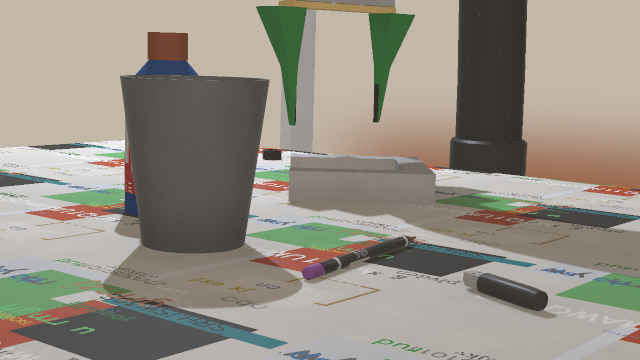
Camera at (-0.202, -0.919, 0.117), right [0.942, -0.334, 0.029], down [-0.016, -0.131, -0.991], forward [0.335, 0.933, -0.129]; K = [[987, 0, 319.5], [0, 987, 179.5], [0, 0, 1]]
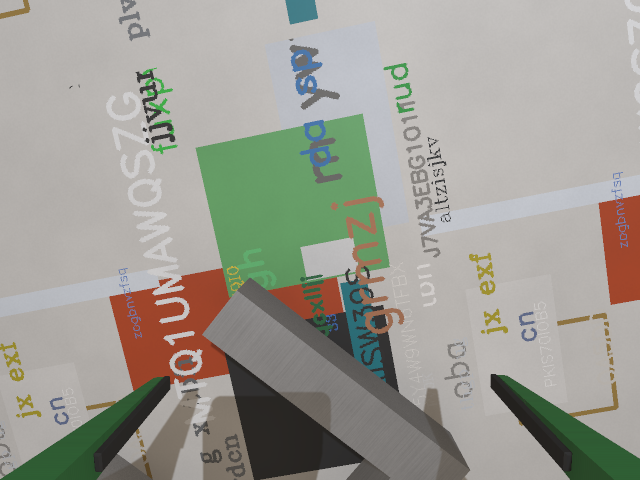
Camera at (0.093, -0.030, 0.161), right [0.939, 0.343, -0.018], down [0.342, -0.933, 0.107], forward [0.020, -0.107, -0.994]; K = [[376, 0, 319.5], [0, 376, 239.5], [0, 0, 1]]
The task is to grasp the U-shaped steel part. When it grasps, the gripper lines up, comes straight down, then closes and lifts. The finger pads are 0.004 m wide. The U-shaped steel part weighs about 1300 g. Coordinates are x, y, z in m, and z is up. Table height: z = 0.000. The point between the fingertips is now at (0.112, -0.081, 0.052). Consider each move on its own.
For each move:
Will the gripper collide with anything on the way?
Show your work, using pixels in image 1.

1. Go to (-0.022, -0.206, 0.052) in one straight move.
Path of the gripper's tip: (335, 123) to (225, 136)
Height above the table: 0.052 m to 0.052 m
After 0.145 m, a finger hits the bottle at (192, 86).
Answer: Yes

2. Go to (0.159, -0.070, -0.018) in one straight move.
Path of the gripper's tip: (335, 123) to (376, 197)
Height above the table: 0.052 m to -0.018 m
After 0.034 m, a finger hits the U-shaped steel part at (312, 156).
Answer: Yes

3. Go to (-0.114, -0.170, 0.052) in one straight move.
Path of the gripper's tip: (335, 123) to (93, 132)
Height above the table: 0.052 m to 0.052 m
Nothing is in the way.
Answer: No

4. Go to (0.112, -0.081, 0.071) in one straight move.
Path of the gripper's tip: (335, 123) to (336, 103)
Height above the table: 0.052 m to 0.071 m
Nothing is in the way.
Answer: No

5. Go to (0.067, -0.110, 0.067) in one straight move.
Path of the gripper's tip: (335, 123) to (298, 108)
Height above the table: 0.052 m to 0.067 m
Nothing is in the way.
Answer: No
